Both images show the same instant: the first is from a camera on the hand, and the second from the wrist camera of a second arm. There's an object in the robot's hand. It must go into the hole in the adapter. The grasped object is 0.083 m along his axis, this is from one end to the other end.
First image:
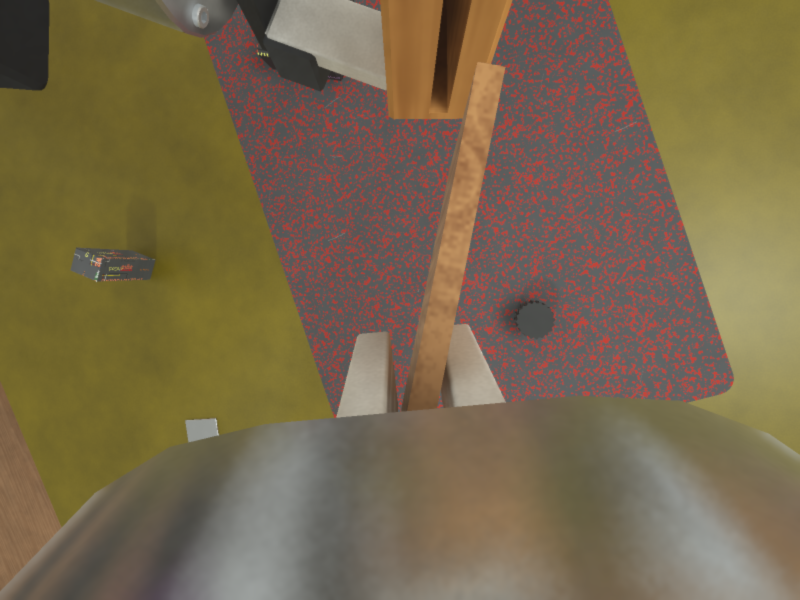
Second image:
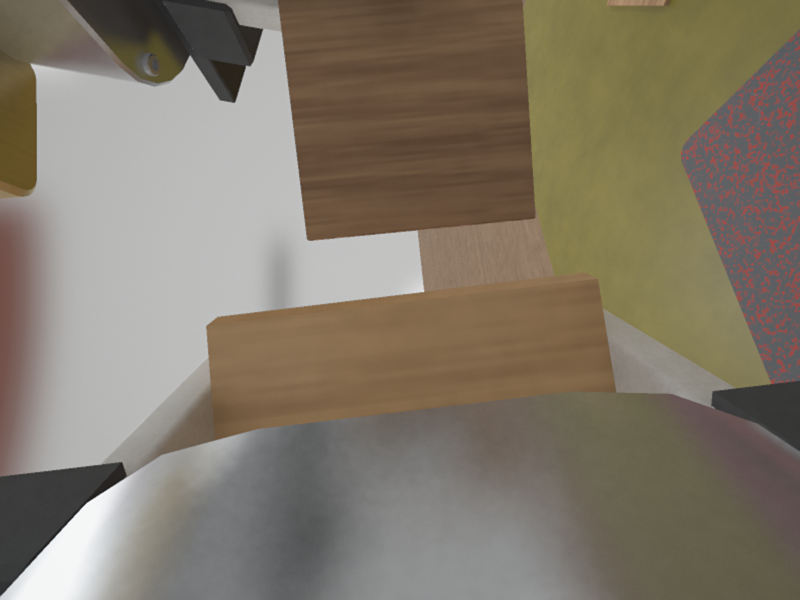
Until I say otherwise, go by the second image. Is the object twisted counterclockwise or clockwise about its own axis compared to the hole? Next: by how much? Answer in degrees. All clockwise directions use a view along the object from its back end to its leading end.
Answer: counterclockwise, 1°

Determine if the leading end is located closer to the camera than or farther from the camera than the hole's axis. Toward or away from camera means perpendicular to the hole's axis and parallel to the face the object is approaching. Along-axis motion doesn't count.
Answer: farther

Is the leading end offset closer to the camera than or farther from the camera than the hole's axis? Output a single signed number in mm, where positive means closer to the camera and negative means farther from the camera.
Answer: -5

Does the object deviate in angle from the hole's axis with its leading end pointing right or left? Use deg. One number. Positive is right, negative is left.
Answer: -2

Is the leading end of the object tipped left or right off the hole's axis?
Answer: left

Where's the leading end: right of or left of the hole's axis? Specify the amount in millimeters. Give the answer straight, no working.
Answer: right, 1 mm

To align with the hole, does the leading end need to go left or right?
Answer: left

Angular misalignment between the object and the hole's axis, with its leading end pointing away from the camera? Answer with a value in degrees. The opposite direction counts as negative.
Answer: +12

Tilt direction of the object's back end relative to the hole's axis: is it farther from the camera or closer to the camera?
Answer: closer

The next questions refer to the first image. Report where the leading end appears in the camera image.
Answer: (470, 130)

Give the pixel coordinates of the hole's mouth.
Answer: (448, 55)

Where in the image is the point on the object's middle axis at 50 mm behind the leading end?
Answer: (423, 360)

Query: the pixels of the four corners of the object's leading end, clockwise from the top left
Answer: (477, 60), (505, 65), (465, 171), (449, 168)

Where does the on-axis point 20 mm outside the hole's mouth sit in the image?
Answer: (448, 148)

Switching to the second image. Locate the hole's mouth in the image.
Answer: (423, 297)

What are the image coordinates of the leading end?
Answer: (421, 229)

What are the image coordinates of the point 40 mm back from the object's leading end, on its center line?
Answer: (403, 41)

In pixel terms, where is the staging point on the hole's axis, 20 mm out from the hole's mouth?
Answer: (412, 205)

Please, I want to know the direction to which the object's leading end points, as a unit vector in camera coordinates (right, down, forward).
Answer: [0.10, 0.99, 0.12]

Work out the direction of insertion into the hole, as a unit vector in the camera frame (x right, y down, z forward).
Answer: [0.12, 0.99, -0.09]

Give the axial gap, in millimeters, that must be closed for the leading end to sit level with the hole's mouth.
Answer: 16 mm

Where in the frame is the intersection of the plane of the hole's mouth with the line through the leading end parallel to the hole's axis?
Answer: (429, 298)

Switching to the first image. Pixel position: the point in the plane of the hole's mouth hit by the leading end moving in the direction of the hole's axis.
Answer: (469, 59)
